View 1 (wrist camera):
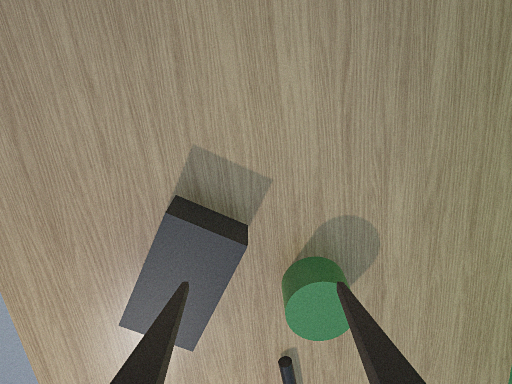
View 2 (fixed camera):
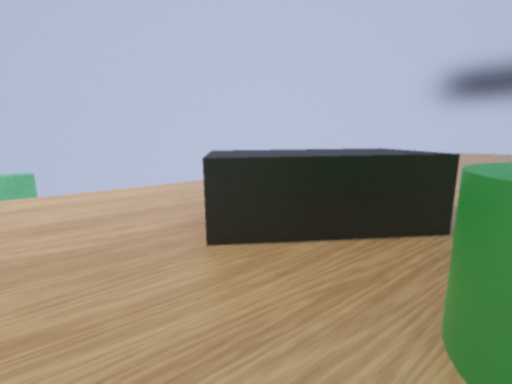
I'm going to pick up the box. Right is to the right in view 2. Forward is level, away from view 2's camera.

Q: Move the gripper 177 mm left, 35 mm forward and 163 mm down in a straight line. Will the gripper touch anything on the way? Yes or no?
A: Yes
